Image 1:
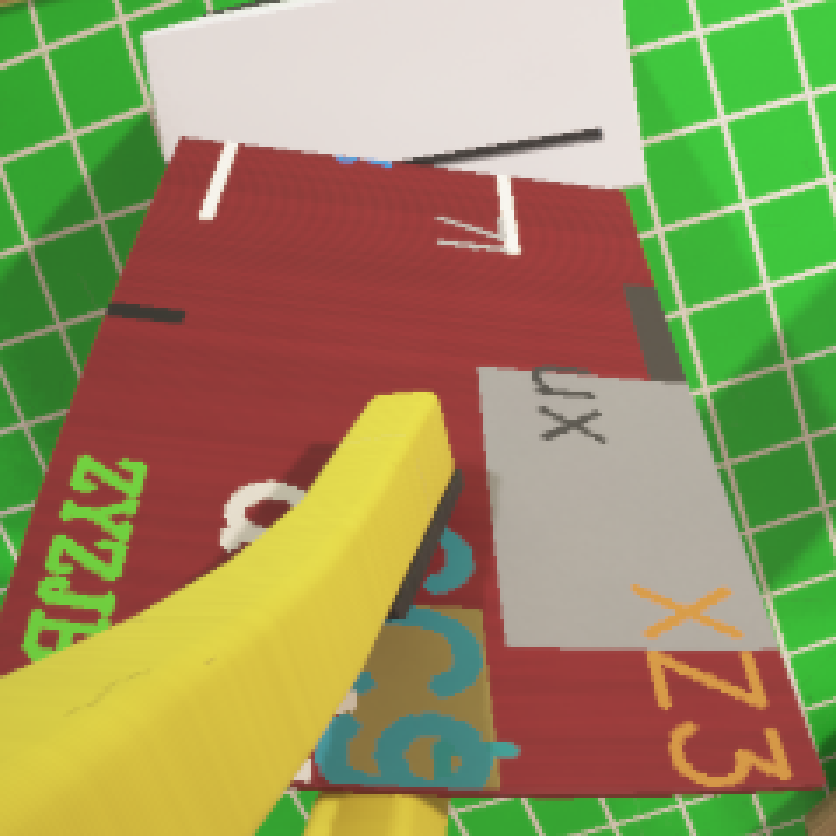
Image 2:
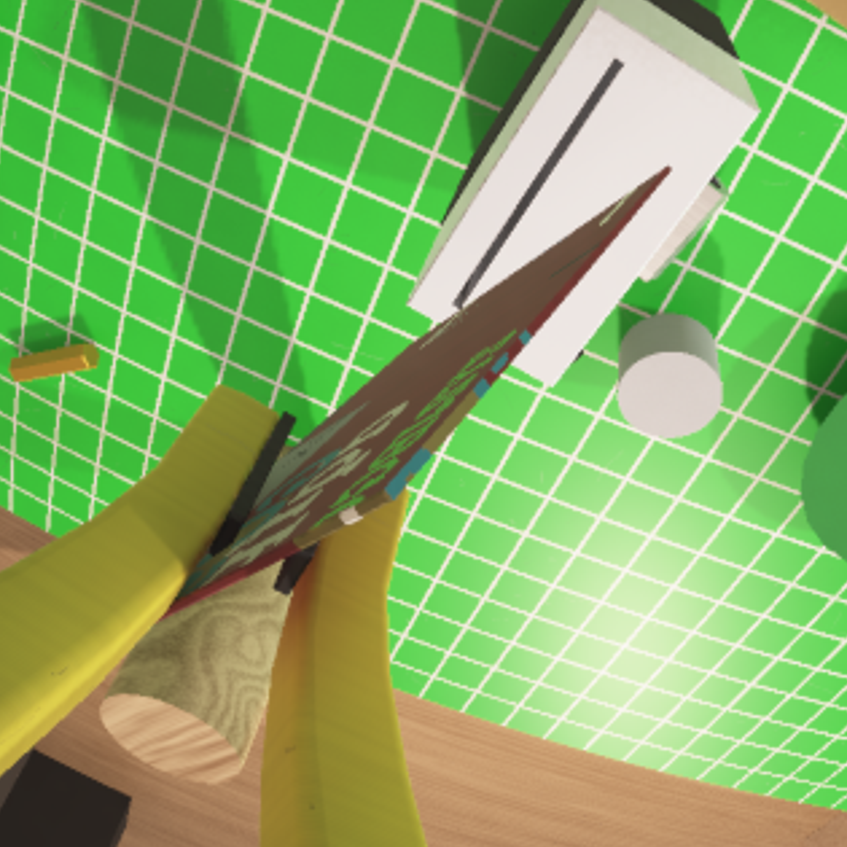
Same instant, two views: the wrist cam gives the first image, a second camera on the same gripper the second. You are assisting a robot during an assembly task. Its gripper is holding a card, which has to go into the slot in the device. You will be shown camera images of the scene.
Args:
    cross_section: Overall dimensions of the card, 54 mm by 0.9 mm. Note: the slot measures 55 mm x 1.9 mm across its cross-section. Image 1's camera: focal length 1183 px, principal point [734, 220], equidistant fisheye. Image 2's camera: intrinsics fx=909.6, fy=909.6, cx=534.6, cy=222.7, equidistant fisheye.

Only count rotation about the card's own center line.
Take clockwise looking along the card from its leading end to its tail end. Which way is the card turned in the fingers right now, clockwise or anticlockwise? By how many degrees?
Anticlockwise, 18°
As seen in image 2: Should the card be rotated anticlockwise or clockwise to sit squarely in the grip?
Anticlockwise
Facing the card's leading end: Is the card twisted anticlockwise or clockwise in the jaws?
Anticlockwise
